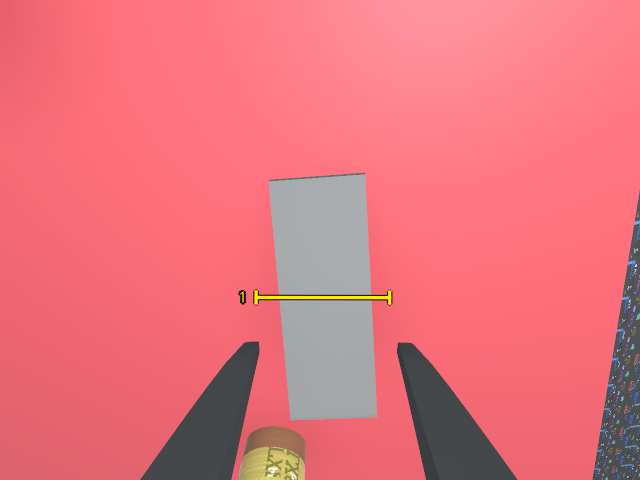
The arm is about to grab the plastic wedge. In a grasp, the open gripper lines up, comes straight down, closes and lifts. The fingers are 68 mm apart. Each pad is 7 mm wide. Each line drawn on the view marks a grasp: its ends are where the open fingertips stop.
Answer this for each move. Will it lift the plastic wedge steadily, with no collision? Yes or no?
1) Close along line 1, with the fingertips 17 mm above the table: Yes
